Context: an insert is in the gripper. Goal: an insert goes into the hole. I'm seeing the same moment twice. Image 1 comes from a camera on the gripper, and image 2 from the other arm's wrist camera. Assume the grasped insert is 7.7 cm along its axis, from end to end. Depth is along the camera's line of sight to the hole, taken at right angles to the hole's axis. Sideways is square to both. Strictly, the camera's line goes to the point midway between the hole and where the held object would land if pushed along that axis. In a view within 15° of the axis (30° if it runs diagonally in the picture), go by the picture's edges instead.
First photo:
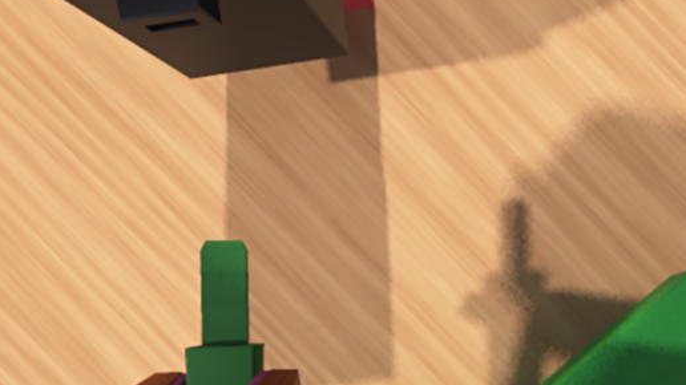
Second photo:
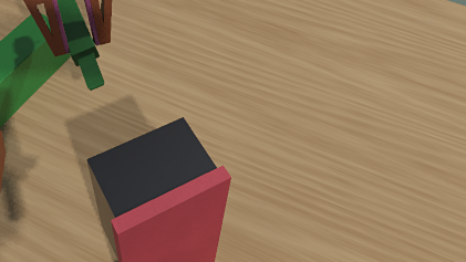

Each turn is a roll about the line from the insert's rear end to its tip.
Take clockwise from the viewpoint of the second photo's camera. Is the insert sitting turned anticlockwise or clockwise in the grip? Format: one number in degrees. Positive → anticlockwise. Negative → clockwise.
+12
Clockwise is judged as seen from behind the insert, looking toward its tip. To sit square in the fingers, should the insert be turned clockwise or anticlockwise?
Anticlockwise
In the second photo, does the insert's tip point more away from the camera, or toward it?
Toward
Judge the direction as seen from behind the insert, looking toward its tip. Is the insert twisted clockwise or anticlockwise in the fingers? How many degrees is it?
Clockwise, 12 degrees
